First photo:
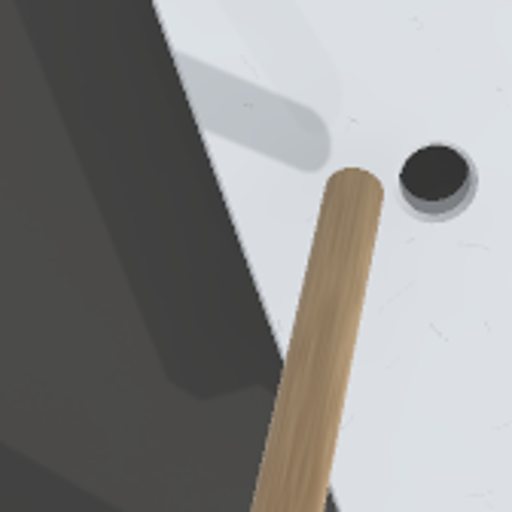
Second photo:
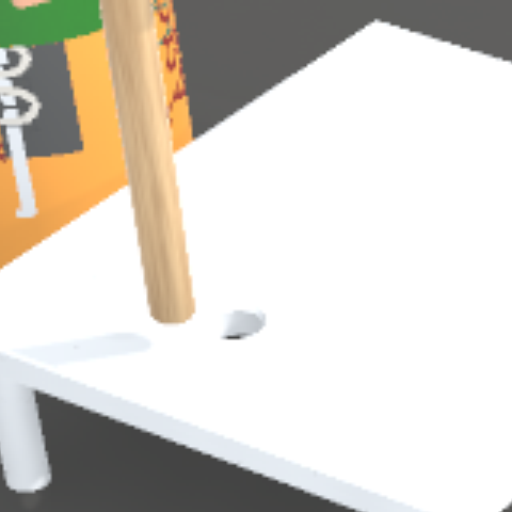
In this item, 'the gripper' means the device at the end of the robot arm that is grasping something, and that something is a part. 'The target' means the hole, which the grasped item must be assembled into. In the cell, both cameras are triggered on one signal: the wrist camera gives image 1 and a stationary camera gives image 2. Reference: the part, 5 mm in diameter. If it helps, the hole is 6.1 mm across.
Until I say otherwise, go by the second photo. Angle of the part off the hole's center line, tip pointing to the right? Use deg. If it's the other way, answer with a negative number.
-1

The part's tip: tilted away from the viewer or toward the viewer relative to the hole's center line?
Away

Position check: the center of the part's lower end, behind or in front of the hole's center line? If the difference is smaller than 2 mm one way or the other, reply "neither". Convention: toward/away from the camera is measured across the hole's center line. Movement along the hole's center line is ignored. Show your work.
The second photo: tip at x=172, y=308, hole at x=234, y=321
The first photo: tip at x=354, y=193, hole at x=435, y=182
Let g be the gap along the axis, d the offset away from the second photo's camera, and s the offset to the right in the second photo
s ≈ -6.4 mm
In the second photo it looks 2.1 mm out along the axis: 0.85 g + 0.53 d + 0.01 s = 2.1
In the first photo it looks -0.1 mm out along the axis: 0.35 g - 0.75 d + 0.56 s = -0.1
Solving: g = 4.2 mm, d = -2.7 mm
Final answer: In front
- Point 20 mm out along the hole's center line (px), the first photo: x=445, y=275
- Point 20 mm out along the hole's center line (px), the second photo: x=210, y=162
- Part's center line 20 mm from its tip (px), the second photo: x=152, y=177
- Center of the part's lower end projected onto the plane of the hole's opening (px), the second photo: x=177, y=341
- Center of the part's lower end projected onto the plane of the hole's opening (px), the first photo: x=354, y=175
